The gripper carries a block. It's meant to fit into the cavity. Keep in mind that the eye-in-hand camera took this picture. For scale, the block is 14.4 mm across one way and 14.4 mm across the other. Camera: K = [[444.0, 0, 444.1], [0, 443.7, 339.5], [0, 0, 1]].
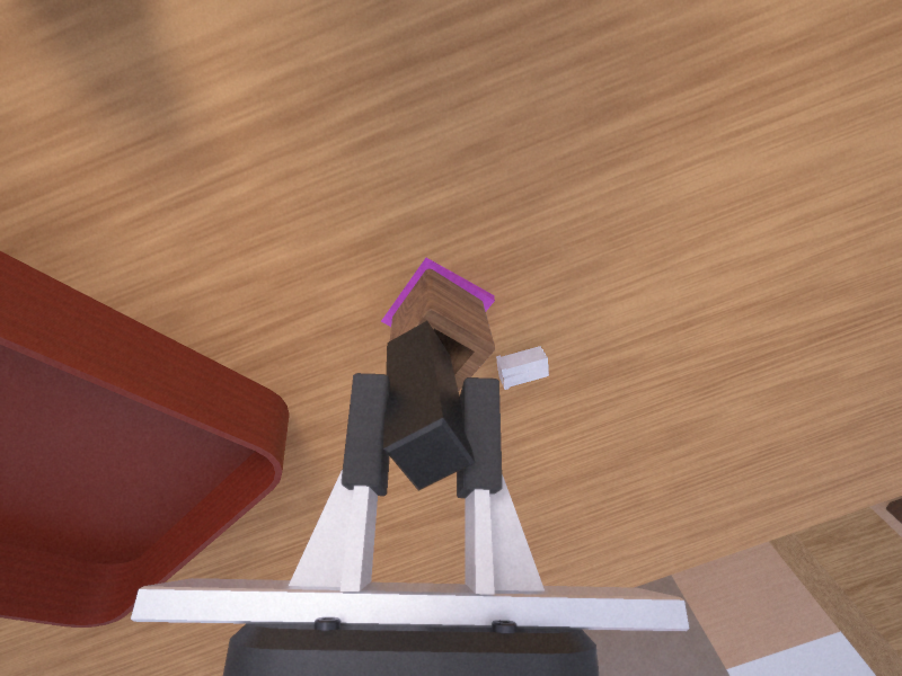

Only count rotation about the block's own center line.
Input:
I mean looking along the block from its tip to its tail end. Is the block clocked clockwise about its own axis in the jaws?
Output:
Yes
